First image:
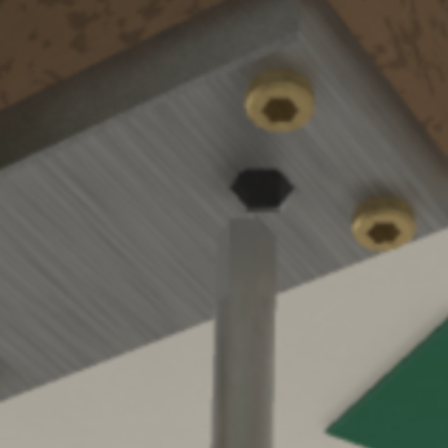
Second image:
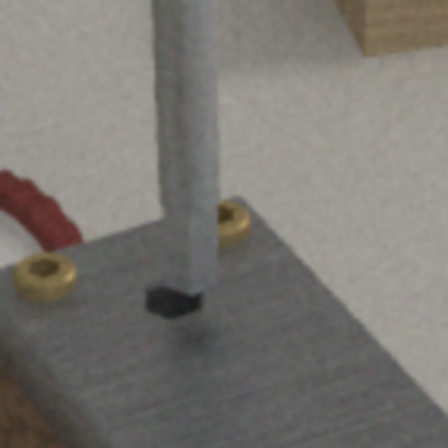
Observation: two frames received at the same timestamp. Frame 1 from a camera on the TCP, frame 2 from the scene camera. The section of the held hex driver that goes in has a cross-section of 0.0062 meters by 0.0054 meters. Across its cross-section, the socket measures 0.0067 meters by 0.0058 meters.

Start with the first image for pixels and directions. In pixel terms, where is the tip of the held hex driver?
[247, 233]
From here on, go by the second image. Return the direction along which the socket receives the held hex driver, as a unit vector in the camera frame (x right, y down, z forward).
[0.02, 0.82, 0.57]
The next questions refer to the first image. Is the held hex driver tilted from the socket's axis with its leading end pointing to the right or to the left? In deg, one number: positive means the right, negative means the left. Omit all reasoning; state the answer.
0
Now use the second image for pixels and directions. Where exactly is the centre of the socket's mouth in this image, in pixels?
[172, 298]
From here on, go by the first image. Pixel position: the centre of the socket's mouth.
[261, 191]
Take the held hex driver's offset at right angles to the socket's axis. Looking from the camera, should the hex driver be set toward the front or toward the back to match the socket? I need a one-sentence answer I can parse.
It should be set toward the front.
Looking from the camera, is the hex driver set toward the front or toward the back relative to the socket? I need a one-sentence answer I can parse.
It is set toward the back.
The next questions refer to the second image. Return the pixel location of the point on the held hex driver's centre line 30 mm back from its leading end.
[184, 29]
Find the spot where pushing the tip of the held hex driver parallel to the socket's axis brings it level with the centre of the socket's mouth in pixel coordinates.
[193, 307]
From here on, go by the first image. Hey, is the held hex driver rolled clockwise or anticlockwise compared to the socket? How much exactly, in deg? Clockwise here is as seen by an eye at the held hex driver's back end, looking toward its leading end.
anticlockwise, 2 degrees
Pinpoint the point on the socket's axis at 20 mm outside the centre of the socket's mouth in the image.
[258, 350]
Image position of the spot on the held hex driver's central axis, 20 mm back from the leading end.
[243, 393]
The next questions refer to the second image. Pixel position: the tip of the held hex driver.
[192, 280]
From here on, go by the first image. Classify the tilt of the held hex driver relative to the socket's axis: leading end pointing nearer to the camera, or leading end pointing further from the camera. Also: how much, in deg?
0 degrees
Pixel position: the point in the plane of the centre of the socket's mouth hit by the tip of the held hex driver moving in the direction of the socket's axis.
[247, 206]
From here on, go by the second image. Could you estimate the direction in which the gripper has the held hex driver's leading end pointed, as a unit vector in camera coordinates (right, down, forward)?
[0.02, 0.82, 0.57]
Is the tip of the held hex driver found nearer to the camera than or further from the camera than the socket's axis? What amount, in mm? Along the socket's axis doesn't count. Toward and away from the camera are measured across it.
nearer, 1.8 mm
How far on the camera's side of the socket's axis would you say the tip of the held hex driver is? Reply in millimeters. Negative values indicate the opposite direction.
1.8
